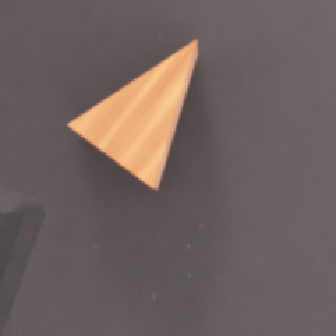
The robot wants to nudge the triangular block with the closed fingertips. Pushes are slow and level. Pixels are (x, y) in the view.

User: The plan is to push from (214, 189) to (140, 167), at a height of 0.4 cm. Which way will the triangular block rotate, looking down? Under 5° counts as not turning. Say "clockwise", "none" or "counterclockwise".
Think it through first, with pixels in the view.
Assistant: In the view, it goes mostly left.
The center of mass is at (142, 121).
The push's line passes below the center of mass.
Pushing left, below the center of mass, turns it clockwise.
Answer: clockwise
